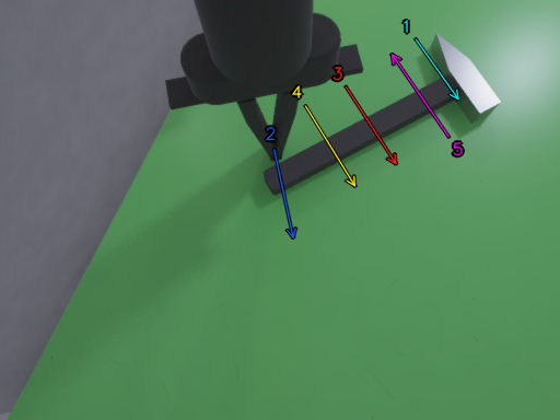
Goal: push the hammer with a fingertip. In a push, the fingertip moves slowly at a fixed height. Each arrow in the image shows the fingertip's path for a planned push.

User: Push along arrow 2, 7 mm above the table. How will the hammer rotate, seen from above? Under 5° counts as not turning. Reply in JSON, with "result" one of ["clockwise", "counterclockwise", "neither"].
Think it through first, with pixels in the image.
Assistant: The push goes from (274, 149) to (293, 237).
In the image, it goes mostly down.
The center of mass is at (451, 89).
The push's line passes left of the center of mass.
Pushing down, left of the center of mass, turns it counterclockwise.
Answer: {"result": "counterclockwise"}
